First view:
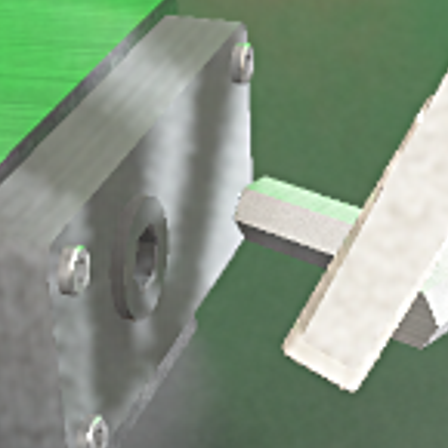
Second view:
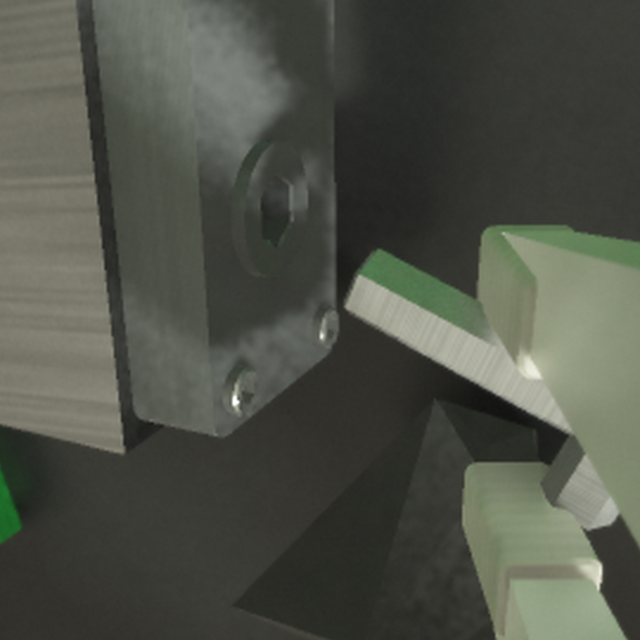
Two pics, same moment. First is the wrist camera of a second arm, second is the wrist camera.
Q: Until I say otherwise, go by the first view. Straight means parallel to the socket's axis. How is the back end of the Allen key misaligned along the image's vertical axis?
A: Tilted down

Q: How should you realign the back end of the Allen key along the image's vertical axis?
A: Tilt it up

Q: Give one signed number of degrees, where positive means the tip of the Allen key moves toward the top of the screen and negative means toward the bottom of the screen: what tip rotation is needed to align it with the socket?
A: -11

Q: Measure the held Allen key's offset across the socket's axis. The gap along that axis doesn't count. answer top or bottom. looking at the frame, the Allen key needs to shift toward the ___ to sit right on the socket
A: bottom

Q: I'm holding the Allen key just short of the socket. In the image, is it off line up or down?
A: up

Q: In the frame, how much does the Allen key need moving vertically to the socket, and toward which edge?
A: 8.5 mm, toward the bottom edge

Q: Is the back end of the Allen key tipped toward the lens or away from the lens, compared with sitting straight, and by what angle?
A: Toward the lens, 19°

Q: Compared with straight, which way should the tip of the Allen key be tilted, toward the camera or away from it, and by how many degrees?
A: Toward the camera, 19°

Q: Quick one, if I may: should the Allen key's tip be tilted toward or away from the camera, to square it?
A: Toward

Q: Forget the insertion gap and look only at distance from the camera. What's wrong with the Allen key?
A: Too close to the camera.

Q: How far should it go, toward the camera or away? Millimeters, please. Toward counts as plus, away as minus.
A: -9.0 mm

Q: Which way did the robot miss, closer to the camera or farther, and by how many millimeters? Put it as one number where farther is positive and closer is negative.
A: -9.0 mm
